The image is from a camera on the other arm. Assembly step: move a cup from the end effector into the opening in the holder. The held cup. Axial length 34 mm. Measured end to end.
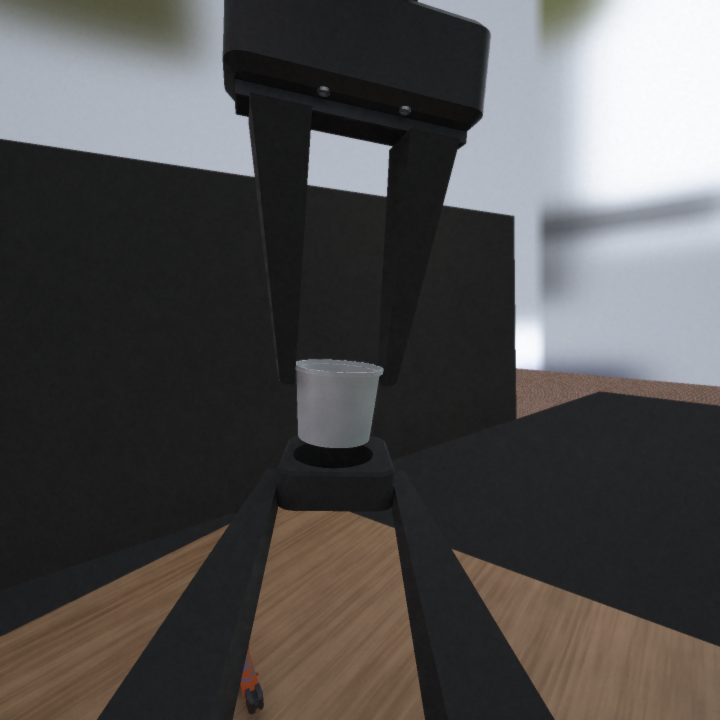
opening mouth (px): (333, 453)
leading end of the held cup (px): (333, 436)
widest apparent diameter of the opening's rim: 80 px
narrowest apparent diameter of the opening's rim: 28 px
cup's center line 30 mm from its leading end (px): (338, 374)
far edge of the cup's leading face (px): (334, 426)
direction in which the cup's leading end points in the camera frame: [-0.07, 0.99, 0.12]
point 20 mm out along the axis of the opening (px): (334, 410)
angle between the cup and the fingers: 0 deg
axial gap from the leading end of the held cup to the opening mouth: 5.0 mm
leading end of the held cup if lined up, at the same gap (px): (333, 442)
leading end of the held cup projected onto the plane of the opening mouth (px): (333, 446)
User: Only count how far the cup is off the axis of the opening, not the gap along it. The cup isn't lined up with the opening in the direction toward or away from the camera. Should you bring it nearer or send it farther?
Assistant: Nearer
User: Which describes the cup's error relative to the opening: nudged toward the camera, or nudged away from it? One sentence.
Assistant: It's nudged away from the camera.
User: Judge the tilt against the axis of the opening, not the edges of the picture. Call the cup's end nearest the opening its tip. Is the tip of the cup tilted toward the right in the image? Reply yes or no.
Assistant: no
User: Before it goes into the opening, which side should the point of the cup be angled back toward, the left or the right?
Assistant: It should be angled back toward the right.
